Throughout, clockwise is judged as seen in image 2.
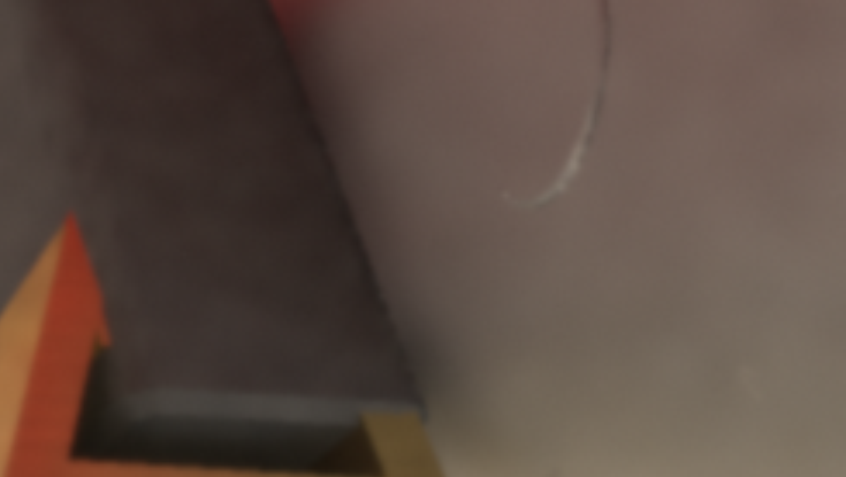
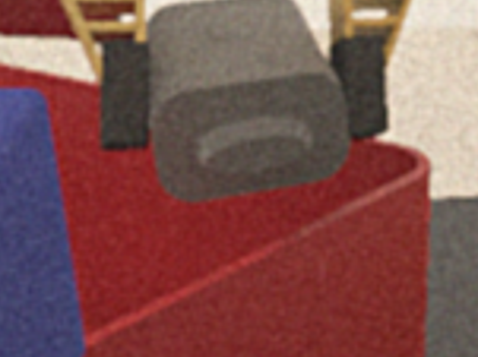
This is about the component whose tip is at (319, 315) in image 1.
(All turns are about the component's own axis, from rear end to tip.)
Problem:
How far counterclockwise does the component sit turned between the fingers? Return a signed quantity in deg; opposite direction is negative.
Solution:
7
